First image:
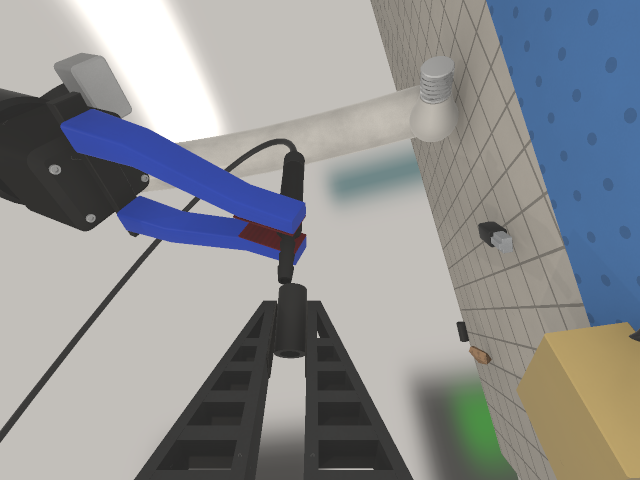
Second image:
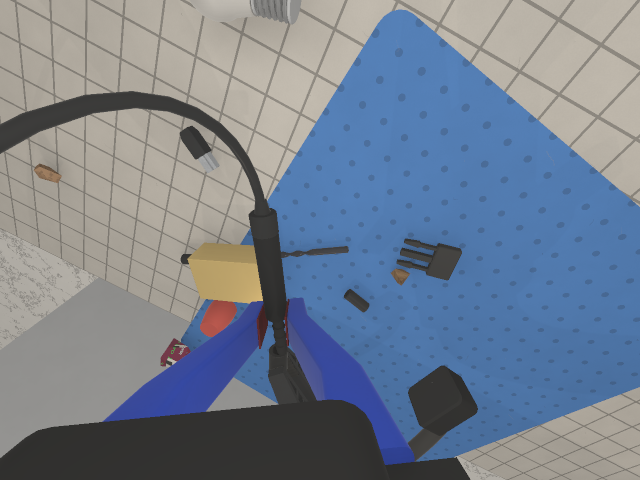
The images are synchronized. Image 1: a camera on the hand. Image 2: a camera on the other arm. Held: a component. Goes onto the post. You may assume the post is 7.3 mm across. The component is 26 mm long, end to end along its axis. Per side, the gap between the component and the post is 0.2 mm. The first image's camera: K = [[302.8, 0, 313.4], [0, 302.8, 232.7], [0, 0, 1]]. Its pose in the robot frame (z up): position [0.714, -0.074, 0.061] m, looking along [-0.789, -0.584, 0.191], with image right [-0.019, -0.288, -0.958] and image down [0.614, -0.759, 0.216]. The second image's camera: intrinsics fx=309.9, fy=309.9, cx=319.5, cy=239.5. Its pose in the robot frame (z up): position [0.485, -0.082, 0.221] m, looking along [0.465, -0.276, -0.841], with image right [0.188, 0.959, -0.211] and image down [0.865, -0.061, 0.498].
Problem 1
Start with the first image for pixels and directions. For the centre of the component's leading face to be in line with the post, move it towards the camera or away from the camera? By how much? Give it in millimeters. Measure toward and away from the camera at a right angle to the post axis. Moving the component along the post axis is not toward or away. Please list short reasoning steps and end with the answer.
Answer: The first image: leading end at (293, 289), post at (284, 280)
The second image: leading end at (278, 349), post at (282, 351)
Let g be the gap along the axis, d the offset away from the first image's camera, and s the offset to the right in the first image
s ≈ 3.7 mm
In the first image it looks 3.3 mm out along the axis: 0.82 g + 0.57 d - 0.01 s = 3.3
In the second image it looks -2.1 mm across the axis (right is positive): -1.0 d + 0.04 s = -2.1
Solving: g = 2.5 mm, d = 2.2 mm
Answer: Towards, 2.2 mm
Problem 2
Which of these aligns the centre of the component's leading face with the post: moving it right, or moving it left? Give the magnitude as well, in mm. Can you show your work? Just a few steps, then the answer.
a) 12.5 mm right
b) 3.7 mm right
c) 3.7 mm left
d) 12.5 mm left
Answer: Leading end at (293, 289), post at (284, 280)
Gap along the axis ≈ 2.5 mm
Pushed straight on, it lands at (293, 284)
Its miss has a component of 8.8 px right
Scale that way ≈ 2.37 px/mm
Offset = 8.8 / 2.37 = 3.7 mm
Answer: c
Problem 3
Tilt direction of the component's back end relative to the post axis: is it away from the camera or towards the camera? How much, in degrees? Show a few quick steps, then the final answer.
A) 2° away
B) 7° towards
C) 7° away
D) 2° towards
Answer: If it were straight, the component would be seen about 57° from end-on
It's seen about 64° from end-on
Its back end leans 64 - 57 = 7° away from the camera, so its leading end points towards the camera
Answer: C
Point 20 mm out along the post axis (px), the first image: (281, 325)
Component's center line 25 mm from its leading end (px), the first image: (290, 350)
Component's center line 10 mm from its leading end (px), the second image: (278, 361)
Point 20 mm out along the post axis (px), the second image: (285, 373)
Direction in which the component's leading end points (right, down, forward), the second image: [0.08, -0.88, -0.47]
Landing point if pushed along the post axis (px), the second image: (278, 347)
